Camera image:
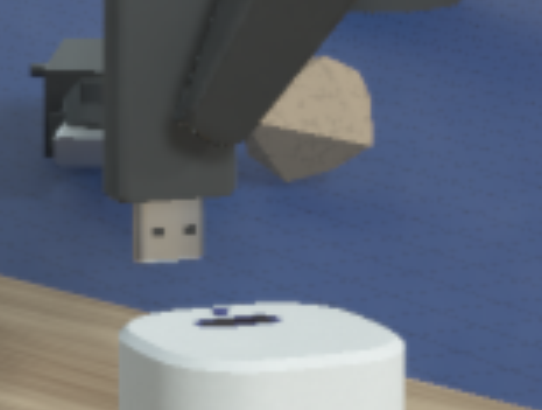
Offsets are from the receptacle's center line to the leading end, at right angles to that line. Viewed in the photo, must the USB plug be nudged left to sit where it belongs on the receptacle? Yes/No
No
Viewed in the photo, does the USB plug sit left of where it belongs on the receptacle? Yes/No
Yes
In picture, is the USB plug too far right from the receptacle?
No
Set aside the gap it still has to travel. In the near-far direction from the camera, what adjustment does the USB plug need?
Move it farther from the camera.
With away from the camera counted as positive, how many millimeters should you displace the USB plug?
7.8 mm
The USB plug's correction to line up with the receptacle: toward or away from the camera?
Away
